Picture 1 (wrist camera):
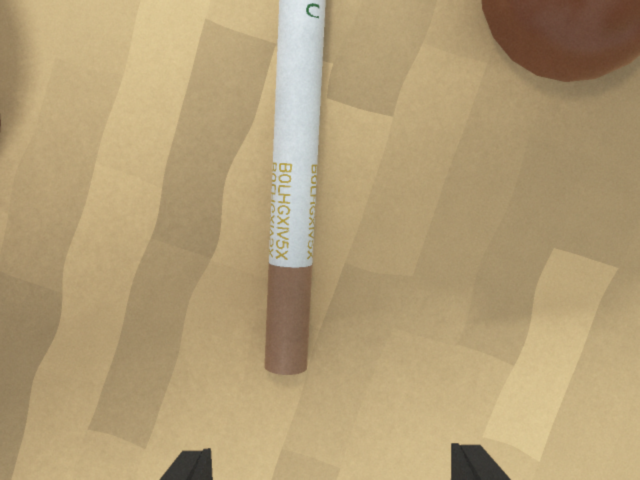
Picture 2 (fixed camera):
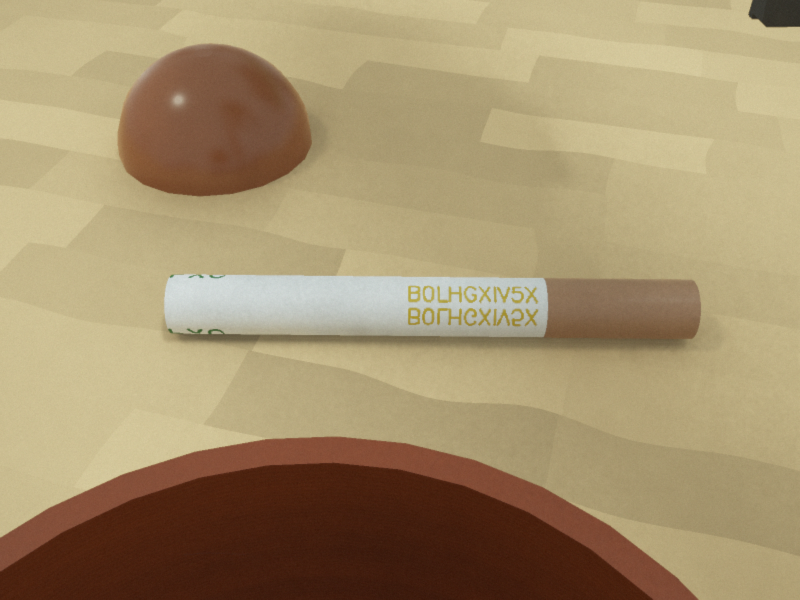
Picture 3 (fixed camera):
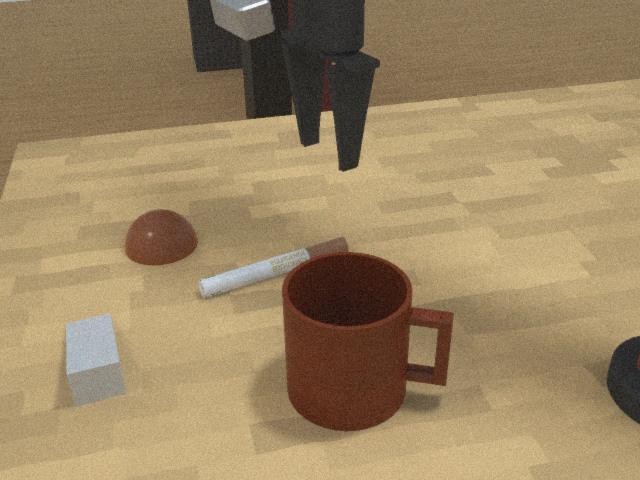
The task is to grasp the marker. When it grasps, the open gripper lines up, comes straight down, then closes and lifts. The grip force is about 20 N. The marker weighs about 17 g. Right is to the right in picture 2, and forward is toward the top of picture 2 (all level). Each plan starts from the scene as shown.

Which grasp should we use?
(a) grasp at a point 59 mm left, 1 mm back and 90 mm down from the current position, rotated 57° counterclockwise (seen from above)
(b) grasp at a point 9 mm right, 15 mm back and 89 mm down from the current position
(b)

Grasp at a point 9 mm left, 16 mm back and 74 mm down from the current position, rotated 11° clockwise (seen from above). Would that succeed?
No.

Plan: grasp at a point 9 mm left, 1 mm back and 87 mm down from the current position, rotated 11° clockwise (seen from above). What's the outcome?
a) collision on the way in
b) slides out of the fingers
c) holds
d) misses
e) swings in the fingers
c
